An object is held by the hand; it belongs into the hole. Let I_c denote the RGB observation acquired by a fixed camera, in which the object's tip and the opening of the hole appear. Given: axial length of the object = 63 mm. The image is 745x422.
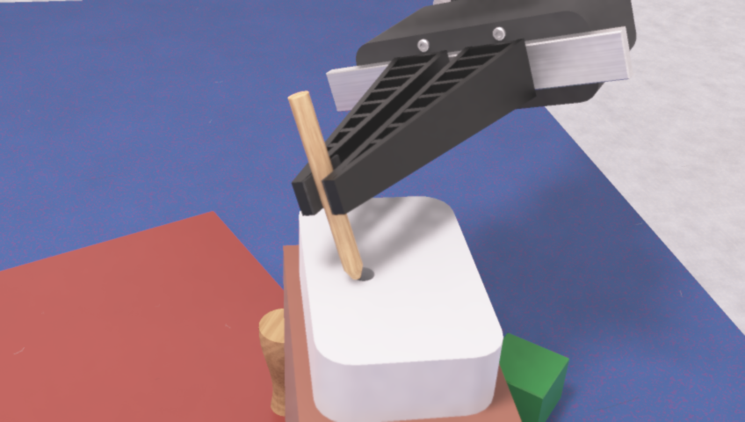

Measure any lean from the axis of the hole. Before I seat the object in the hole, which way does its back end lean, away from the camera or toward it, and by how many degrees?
Away from the camera, by 10 degrees.
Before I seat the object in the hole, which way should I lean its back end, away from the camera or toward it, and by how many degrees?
Toward the camera, by 10 degrees.
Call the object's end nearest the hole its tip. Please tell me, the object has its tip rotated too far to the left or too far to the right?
Too far to the right.
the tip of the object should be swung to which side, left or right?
left
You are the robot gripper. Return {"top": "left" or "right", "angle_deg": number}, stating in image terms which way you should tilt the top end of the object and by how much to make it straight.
{"top": "right", "angle_deg": 18}
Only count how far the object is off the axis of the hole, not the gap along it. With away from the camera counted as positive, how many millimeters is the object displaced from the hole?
-5 mm
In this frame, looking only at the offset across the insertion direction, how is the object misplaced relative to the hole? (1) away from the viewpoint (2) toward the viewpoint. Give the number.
2
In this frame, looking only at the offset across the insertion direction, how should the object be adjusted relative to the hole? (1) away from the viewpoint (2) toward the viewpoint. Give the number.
1
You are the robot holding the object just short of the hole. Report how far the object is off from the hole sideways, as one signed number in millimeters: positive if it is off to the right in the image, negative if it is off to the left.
-2 mm
